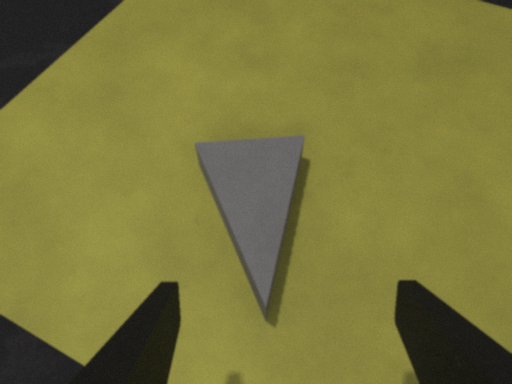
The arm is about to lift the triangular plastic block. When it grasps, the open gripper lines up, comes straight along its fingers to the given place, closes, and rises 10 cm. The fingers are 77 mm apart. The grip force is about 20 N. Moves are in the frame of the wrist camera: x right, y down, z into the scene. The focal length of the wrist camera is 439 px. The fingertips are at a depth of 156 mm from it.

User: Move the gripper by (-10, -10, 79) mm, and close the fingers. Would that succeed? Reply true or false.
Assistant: true

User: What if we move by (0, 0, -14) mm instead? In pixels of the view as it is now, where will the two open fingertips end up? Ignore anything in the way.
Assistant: (172, 311) and (409, 310)

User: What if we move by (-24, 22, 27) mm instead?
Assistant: (133, 338) and (318, 337)

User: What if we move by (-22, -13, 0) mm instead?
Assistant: (119, 266) and (335, 264)
